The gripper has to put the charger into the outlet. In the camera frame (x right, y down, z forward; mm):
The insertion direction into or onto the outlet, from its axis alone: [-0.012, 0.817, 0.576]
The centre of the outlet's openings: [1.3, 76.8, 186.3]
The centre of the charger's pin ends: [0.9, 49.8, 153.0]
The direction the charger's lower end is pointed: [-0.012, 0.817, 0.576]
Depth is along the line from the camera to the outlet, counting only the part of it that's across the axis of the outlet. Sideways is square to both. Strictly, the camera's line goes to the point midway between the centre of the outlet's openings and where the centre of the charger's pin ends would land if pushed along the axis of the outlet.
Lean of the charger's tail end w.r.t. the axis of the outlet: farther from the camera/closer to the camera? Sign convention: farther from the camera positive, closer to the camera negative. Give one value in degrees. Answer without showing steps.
0
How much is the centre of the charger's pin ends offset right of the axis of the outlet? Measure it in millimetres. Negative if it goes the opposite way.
-0.6
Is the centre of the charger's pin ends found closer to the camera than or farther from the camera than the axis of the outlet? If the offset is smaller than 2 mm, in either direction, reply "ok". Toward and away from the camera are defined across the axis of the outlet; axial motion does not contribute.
closer
